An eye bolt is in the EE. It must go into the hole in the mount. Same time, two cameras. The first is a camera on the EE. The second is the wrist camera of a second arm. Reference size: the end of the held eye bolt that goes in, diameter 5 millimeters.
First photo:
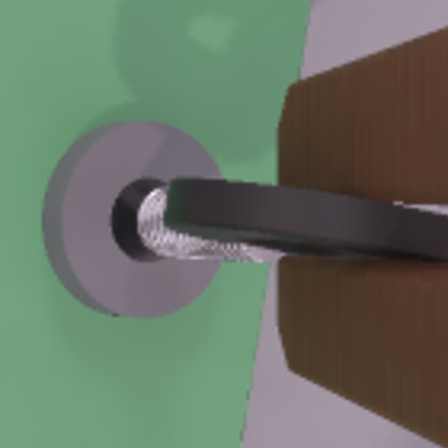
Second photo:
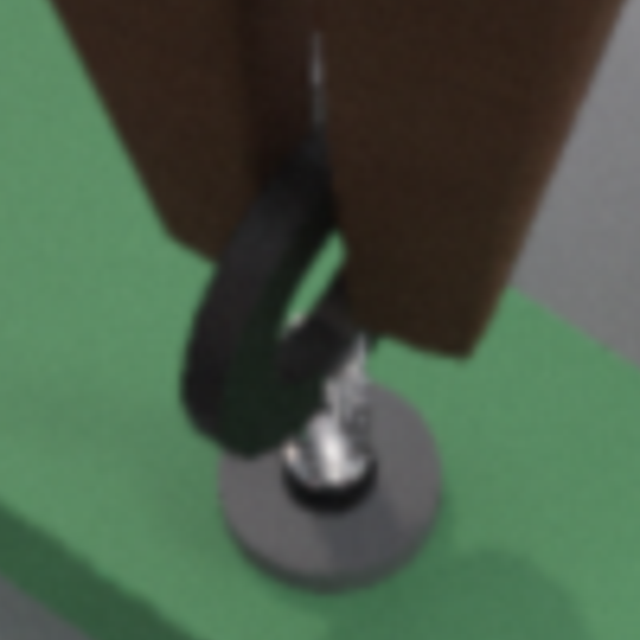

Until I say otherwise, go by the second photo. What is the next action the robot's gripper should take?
It's lined up and straight, so guide it straight in.
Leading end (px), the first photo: (165, 221)
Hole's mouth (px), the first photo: (147, 220)
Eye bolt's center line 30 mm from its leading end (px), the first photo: (417, 235)
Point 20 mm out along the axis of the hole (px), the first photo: (304, 228)
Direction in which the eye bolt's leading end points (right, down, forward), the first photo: [-0.51, 0.00, 0.86]
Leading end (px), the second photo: (328, 453)
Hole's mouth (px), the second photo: (329, 472)
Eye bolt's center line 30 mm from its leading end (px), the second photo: (314, 176)
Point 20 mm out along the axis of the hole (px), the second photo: (320, 304)
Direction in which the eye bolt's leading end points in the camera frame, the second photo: [0.03, 0.34, 0.94]
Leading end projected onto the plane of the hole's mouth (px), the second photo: (329, 472)
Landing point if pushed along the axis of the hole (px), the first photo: (147, 220)
